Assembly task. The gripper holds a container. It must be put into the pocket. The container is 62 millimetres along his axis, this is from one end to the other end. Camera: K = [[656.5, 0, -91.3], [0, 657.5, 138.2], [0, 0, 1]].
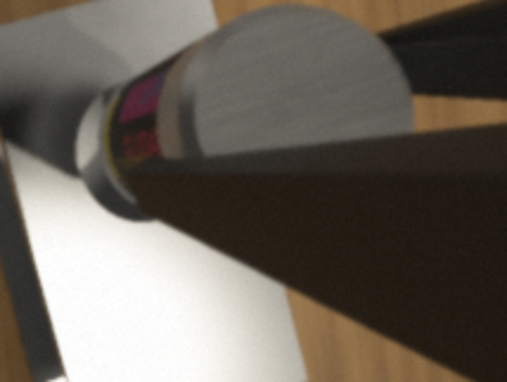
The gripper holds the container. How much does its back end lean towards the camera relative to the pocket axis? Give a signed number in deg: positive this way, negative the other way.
16

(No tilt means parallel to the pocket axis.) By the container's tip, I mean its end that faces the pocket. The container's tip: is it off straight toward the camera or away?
Away, by 16°.

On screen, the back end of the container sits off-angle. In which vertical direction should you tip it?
Down

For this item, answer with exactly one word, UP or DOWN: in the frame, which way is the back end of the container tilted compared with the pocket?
UP

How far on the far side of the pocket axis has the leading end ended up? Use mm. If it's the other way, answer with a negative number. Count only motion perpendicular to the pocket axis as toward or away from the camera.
-5

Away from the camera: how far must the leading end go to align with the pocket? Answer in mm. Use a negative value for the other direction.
5
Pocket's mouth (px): (143, 150)
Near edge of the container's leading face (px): (104, 142)
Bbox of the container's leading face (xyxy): [104, 77, 236, 206]
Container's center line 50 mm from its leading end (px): (265, 122)
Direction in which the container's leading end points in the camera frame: [0.07, 0.07, 1.00]
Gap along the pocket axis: 19 mm
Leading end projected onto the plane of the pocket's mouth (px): (128, 141)
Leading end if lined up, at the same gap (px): (186, 151)
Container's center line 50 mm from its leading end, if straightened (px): (343, 140)
